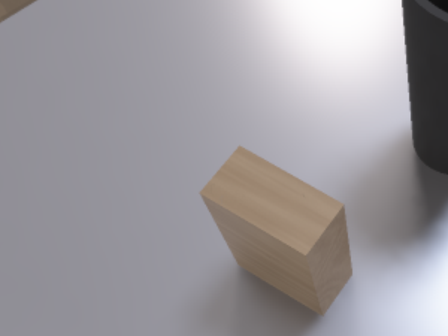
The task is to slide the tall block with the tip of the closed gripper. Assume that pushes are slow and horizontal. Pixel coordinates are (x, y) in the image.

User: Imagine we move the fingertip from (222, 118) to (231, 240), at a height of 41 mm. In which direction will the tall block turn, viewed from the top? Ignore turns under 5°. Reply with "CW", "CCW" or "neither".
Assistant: CCW
